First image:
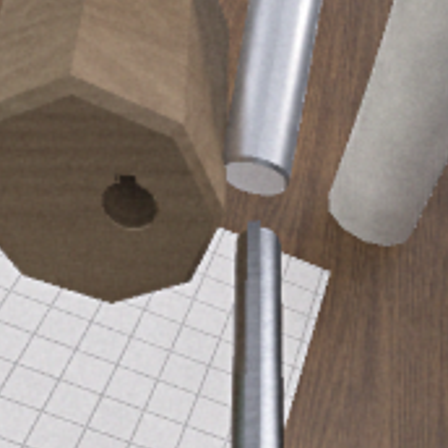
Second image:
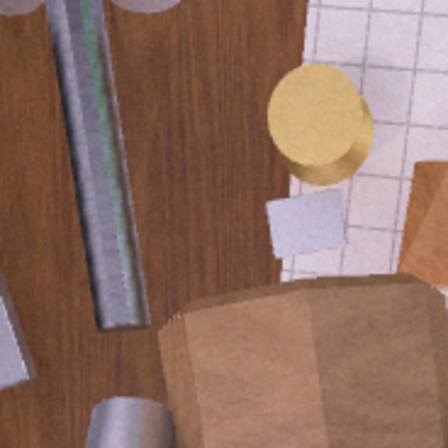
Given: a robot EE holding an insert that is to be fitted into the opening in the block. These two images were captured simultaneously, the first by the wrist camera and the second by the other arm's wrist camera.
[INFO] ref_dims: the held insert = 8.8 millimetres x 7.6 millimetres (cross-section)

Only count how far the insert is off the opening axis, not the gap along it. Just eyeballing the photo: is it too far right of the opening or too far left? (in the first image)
It's too far right.
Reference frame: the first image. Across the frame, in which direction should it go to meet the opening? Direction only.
left
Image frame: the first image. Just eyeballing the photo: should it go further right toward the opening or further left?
It should go further left.
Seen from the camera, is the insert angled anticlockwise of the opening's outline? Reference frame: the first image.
Yes
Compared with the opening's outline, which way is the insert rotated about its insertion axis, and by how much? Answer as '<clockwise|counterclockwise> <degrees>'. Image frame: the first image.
counterclockwise 11
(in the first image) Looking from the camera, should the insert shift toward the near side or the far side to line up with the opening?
Near side
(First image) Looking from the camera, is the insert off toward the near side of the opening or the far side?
Far side
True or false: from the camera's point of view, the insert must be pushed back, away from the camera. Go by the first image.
False
